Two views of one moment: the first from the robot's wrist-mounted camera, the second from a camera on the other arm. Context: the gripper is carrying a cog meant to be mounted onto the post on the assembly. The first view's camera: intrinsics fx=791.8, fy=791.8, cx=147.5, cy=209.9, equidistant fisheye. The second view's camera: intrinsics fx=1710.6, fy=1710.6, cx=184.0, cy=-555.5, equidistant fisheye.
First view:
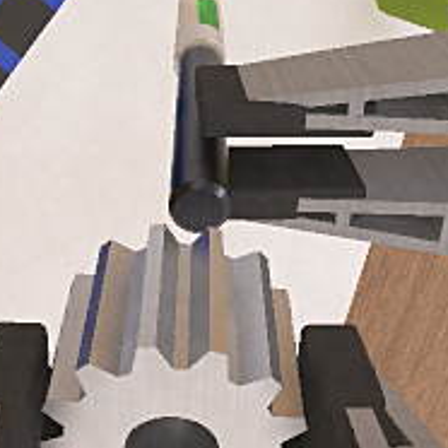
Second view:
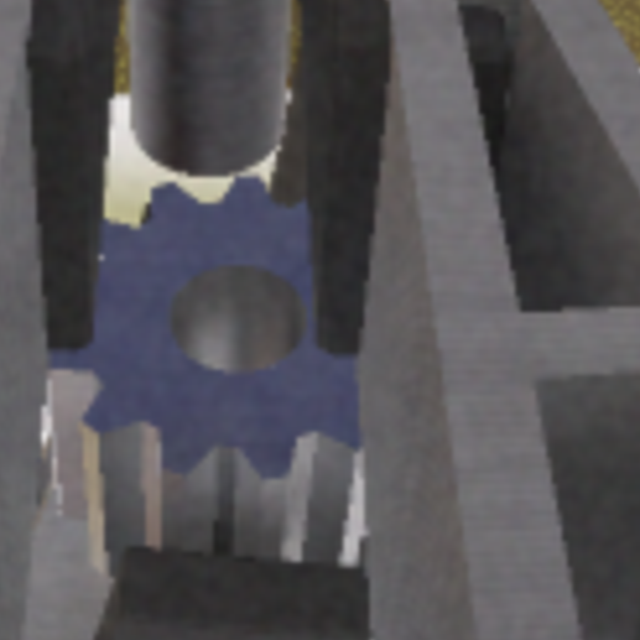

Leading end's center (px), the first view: x=178, y=319
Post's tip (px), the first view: x=199, y=210
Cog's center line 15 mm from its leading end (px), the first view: x=174, y=395
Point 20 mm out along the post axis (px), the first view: x=198, y=283
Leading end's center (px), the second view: x=237, y=317
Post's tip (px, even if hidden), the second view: x=207, y=131
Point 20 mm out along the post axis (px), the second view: x=204, y=307
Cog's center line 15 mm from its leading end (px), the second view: x=233, y=418
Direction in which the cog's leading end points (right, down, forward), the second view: [0.00, -0.91, -0.42]
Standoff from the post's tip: 0.0249 m
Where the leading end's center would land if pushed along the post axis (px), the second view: x=246, y=103
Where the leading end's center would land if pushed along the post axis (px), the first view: x=182, y=223
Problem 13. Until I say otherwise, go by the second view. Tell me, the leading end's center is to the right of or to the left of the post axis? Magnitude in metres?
0.0025 m right
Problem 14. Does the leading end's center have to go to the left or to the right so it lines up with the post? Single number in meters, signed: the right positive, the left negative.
-0.0025
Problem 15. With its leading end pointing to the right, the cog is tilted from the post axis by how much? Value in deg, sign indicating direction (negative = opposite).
0
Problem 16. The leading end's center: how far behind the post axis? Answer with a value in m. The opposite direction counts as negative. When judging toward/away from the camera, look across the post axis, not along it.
0.0027
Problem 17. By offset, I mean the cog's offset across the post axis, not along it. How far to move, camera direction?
2.7 mm toward the camera.
